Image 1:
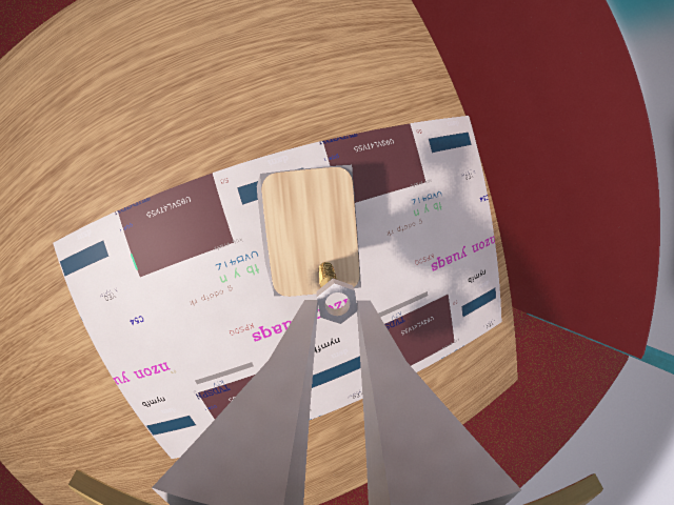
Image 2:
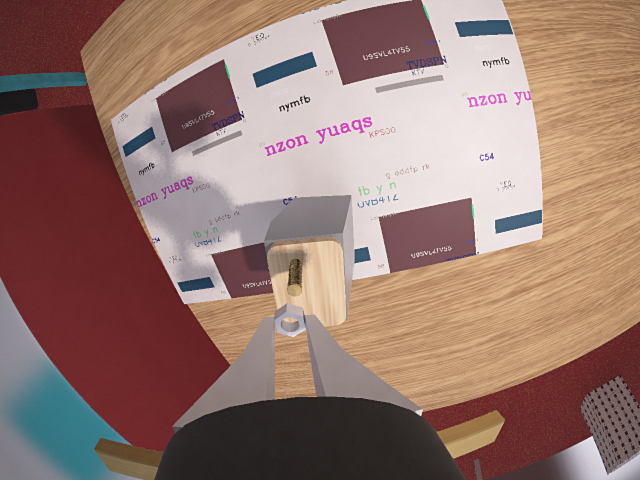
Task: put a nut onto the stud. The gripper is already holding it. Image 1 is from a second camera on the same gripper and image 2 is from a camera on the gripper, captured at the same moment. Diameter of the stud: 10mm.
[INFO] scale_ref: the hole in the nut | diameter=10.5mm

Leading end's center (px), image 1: (336, 297)
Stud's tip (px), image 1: (329, 285)
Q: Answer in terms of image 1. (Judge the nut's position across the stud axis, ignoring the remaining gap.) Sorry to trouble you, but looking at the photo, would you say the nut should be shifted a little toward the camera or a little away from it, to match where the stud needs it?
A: away
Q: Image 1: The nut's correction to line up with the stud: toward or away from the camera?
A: Away
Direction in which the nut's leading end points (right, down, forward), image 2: [-0.05, -0.38, 0.92]
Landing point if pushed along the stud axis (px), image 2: (292, 292)
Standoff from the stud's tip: 24.7 mm
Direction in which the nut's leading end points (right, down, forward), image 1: [-0.08, -0.17, 0.98]
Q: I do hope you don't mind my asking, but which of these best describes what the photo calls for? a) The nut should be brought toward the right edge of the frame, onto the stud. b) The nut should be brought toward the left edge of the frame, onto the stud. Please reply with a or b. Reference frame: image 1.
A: b
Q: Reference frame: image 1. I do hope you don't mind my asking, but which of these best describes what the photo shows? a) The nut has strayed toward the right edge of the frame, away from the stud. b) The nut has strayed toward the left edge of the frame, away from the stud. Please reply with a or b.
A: a
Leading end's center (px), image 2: (290, 315)
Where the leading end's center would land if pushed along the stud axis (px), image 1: (332, 282)
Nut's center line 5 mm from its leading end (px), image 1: (336, 301)
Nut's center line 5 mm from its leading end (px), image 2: (290, 321)
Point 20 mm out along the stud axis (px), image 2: (293, 308)
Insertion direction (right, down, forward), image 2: [-0.05, -0.38, 0.92]
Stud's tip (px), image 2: (294, 290)
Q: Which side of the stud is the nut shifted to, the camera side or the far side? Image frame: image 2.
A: The far side, 1.4 mm.
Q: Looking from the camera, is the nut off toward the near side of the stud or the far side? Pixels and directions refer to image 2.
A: Far side
